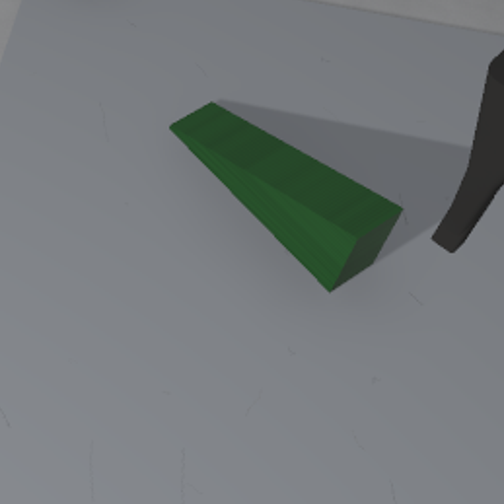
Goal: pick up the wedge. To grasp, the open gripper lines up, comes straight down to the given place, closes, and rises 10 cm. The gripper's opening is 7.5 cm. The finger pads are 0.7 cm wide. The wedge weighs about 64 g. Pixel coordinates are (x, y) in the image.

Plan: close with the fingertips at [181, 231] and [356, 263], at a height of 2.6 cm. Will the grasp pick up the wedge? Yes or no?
No
